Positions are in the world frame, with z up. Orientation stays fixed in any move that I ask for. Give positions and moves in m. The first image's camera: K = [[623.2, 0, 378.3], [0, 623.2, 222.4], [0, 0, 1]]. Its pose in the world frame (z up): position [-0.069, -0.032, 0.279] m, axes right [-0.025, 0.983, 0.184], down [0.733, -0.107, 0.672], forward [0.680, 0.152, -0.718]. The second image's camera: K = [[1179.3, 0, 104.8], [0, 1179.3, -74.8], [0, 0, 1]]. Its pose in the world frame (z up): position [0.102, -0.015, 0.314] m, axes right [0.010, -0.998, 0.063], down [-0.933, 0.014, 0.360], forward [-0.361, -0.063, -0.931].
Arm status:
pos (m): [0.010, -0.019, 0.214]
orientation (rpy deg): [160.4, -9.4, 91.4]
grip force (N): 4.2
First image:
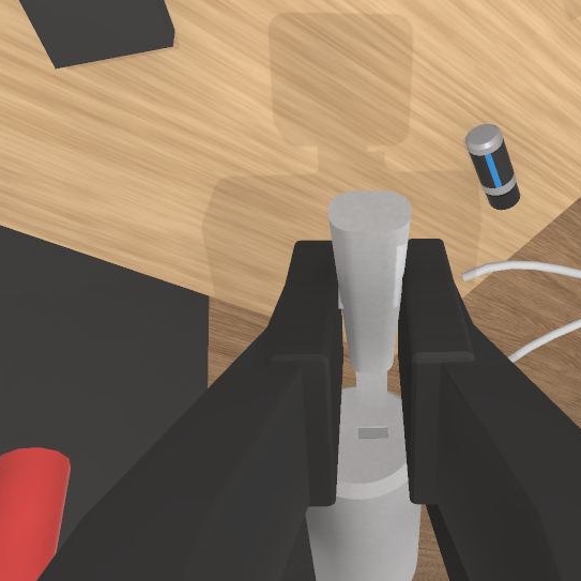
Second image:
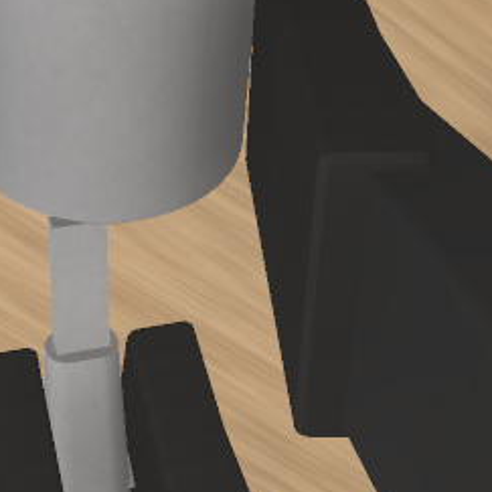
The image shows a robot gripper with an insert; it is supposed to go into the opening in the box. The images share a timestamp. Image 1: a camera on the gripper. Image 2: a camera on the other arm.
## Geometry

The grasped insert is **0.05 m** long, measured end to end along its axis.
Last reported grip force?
4.2 N

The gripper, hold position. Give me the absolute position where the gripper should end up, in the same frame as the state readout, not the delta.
[0.010, -0.019, 0.214]
